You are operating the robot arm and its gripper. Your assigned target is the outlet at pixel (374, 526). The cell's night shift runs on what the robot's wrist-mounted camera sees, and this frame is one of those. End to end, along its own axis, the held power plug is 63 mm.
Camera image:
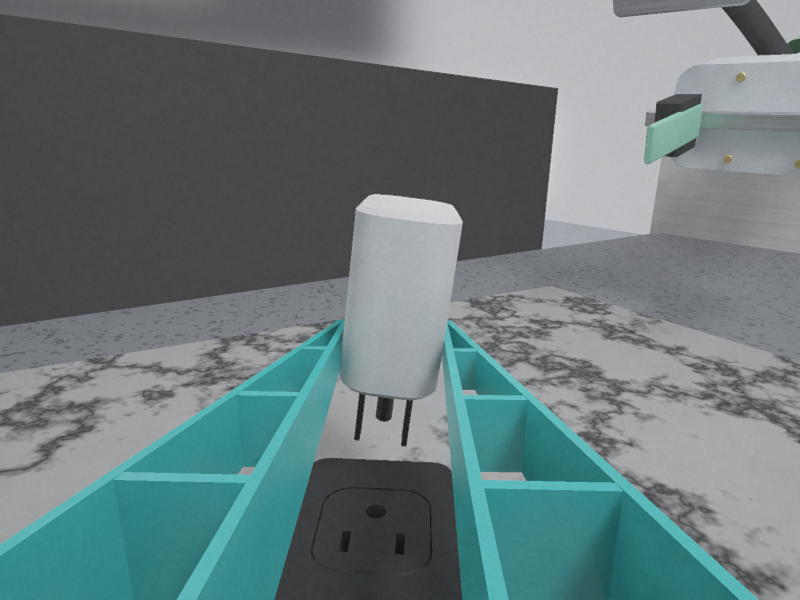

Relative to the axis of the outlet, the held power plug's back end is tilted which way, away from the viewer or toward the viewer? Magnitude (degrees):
0°

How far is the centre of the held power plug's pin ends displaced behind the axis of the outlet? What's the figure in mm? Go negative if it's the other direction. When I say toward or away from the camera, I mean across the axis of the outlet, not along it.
+27.5

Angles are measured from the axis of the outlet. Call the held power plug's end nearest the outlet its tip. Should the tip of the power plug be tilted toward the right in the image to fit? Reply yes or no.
yes

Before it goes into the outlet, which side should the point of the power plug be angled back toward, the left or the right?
It should be angled back toward the right.
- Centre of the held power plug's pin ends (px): (382, 428)
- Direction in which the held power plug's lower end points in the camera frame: [-0.12, 0.95, 0.28]
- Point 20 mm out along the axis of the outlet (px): (375, 452)
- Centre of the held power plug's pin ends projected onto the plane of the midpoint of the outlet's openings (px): (381, 461)
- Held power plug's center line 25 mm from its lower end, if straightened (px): (383, 345)
